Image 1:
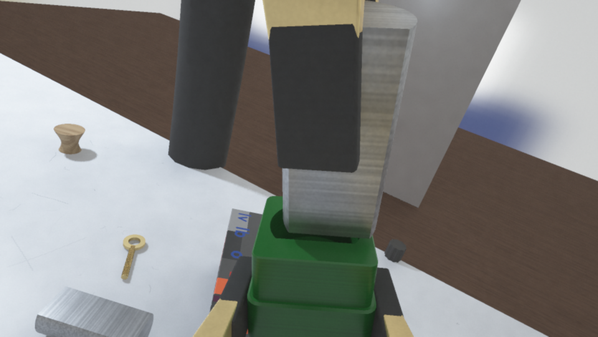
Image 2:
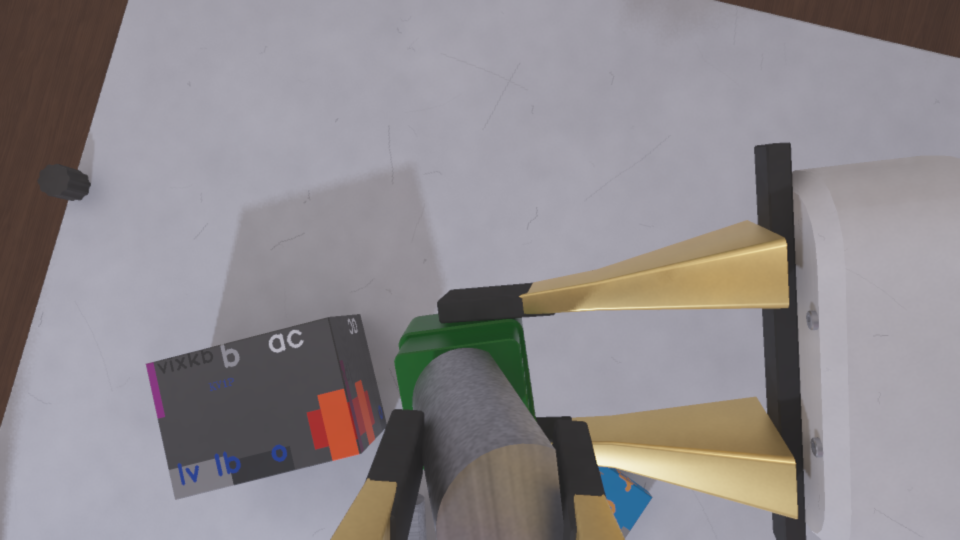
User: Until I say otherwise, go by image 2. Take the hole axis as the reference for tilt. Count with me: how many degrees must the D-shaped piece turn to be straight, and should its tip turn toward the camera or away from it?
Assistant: 3 degrees, toward the camera.

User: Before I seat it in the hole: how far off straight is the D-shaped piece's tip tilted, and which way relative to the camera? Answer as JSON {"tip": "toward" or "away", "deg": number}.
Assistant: {"tip": "away", "deg": 3}

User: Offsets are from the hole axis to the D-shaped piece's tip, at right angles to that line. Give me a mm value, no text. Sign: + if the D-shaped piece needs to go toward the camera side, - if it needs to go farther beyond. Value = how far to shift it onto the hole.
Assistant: -4

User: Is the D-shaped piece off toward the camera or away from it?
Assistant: toward

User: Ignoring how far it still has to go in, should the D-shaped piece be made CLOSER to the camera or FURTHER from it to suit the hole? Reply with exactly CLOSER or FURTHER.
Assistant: FURTHER

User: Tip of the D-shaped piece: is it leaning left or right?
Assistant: Left.

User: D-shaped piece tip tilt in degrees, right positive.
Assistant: -12

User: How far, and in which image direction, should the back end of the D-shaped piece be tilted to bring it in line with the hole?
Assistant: 12° to the left
